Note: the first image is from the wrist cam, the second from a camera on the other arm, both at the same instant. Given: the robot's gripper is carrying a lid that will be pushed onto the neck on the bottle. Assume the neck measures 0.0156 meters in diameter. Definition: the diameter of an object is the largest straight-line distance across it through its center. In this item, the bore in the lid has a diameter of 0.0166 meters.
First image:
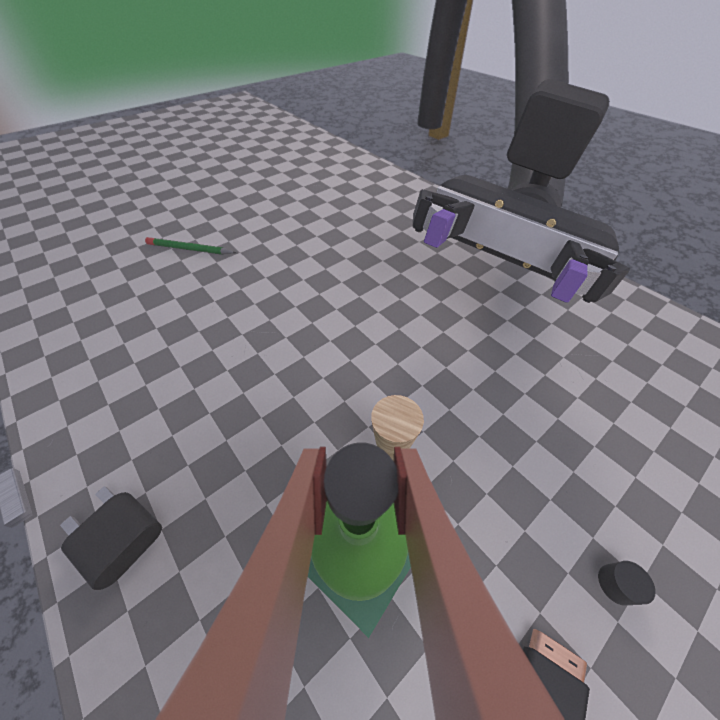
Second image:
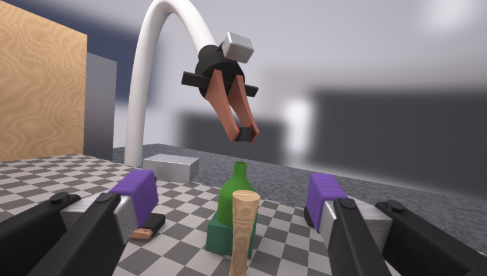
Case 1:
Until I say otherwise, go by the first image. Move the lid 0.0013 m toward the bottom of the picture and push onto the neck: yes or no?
No. Tilt the lid's top 3 degrees left and 7 degrees toward the top of the picture, pivoting on its bottom. Then make that move, and push it straight on.
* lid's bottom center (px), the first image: [358, 489]
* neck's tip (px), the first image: [358, 515]
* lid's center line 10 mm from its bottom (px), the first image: [360, 483]
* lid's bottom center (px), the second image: [243, 141]
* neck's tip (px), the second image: [240, 163]
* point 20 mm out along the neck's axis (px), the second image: [242, 146]
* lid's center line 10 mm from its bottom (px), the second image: [243, 132]
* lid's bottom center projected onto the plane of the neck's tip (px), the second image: [241, 163]
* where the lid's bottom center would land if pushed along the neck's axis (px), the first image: [358, 512]
